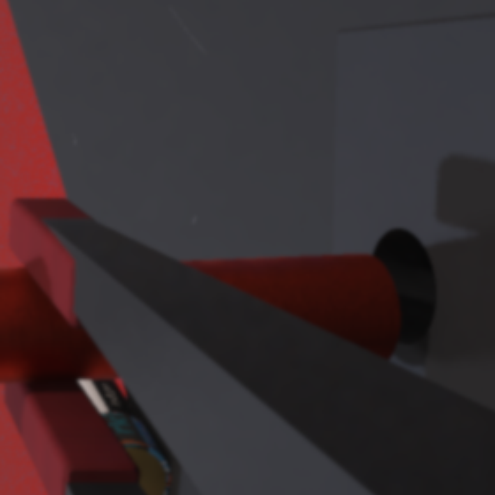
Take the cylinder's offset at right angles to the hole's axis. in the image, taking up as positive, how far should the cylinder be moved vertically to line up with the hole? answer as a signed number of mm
+2.7 mm
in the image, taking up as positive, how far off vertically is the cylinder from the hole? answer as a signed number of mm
-2.7 mm
